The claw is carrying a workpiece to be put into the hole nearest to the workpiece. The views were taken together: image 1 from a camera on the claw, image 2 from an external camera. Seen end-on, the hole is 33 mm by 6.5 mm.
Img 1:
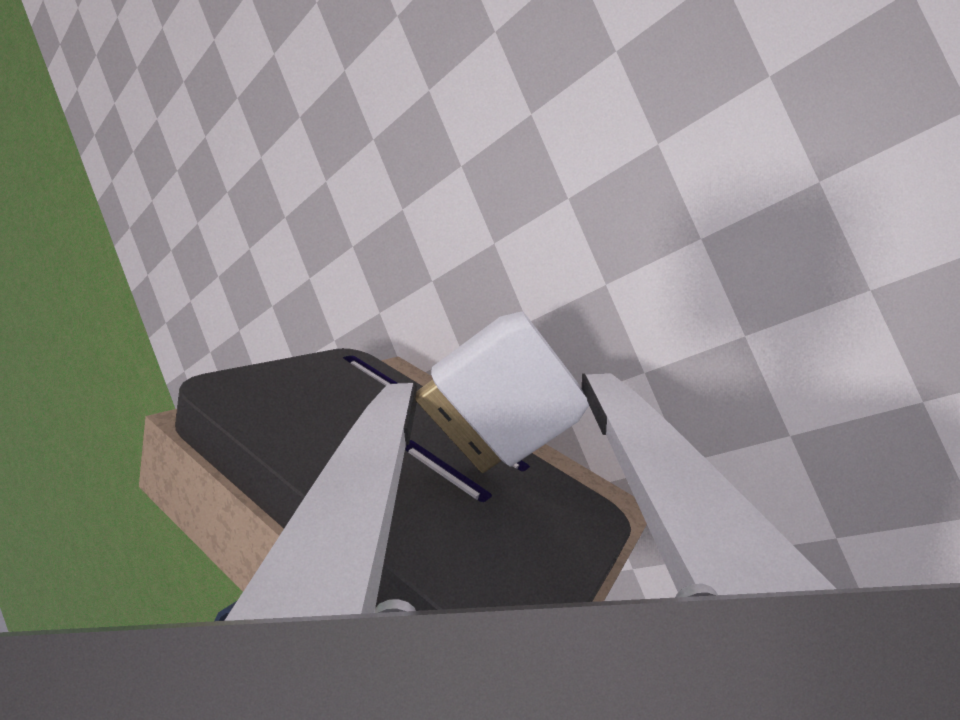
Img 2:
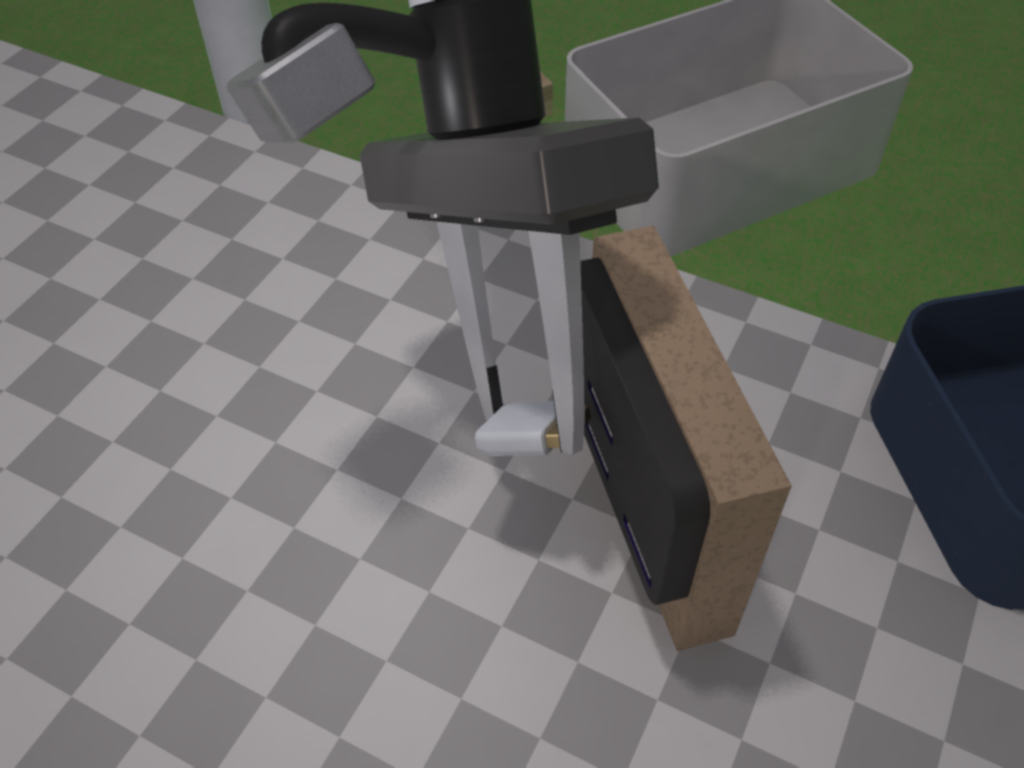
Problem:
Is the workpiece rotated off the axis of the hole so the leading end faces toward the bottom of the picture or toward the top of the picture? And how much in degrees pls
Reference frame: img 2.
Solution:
Down, 10°
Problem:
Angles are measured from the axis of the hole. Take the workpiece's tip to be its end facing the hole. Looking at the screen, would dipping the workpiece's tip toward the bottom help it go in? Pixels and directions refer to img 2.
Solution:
No
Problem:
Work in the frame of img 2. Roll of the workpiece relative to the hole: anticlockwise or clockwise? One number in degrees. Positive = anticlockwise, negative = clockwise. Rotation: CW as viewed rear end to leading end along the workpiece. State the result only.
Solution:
34
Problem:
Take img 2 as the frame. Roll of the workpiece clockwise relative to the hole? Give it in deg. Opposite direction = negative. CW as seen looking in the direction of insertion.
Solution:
-34
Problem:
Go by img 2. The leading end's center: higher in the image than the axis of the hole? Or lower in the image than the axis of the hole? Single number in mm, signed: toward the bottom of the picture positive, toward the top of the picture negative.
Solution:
4
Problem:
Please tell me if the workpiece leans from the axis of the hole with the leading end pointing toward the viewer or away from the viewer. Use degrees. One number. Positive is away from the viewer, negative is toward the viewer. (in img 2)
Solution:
-33
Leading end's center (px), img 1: [449, 433]
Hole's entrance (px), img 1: [444, 469]
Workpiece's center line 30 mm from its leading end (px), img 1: [531, 376]
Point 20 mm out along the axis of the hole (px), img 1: [464, 413]
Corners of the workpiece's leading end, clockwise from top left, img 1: [415, 390], [482, 464], [483, 475], [413, 399]
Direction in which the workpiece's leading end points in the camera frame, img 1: [-0.79, 0.58, 0.19]
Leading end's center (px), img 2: [578, 426]
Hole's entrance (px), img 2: [599, 411]
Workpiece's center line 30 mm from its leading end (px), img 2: [511, 428]
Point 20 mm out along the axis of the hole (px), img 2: [553, 422]
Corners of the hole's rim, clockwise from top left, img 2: [588, 377], [613, 438], [612, 447], [587, 386]
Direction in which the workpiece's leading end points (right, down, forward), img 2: [0.91, -0.04, -0.41]
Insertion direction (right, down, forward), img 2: [0.97, -0.21, 0.16]
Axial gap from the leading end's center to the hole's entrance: 10 mm
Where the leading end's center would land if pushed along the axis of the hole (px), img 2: [602, 420]
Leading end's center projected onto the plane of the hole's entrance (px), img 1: [440, 461]
